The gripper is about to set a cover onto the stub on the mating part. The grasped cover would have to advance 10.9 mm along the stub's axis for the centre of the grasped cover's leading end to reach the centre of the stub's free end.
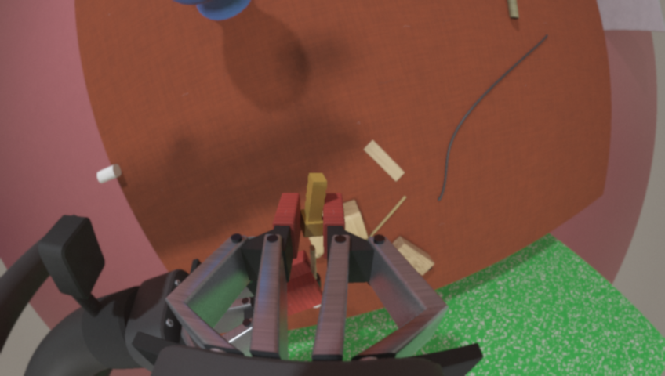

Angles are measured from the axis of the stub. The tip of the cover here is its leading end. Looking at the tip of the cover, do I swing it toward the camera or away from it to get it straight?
Toward

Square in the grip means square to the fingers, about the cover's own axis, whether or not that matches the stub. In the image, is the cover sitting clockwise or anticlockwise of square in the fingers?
anticlockwise

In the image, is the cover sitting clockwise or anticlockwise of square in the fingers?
anticlockwise

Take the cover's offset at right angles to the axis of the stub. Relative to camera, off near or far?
Far

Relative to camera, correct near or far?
Near

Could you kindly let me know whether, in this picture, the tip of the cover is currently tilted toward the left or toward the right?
The tip is tilted toward the left.

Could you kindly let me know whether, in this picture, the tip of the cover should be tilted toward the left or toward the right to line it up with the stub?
The tip should be tilted toward the right.

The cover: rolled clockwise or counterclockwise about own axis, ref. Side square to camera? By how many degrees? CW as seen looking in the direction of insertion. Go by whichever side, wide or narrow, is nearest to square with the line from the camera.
Counterclockwise, 18 deg
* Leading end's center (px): (310,229)
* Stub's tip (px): (312,247)
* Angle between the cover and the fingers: 87 deg
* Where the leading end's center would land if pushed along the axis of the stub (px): (311,245)
